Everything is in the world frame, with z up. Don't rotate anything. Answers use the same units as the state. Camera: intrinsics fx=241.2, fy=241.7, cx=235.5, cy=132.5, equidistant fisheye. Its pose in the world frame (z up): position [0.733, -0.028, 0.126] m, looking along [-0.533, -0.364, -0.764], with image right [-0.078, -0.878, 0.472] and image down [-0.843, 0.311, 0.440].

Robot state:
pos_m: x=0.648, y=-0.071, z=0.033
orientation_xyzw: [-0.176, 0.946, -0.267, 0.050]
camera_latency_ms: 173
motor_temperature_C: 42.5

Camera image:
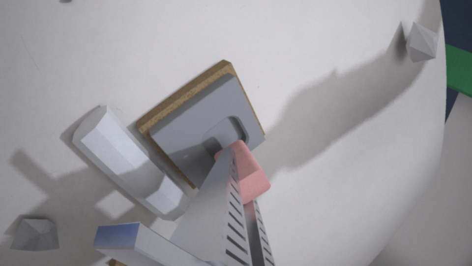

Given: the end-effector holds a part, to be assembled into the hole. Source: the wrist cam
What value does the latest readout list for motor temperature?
42.5 C

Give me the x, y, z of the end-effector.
x=0.648, y=-0.071, z=0.033

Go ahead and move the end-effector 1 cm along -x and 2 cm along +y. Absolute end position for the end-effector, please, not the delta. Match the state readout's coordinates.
x=0.638, y=-0.051, z=0.033
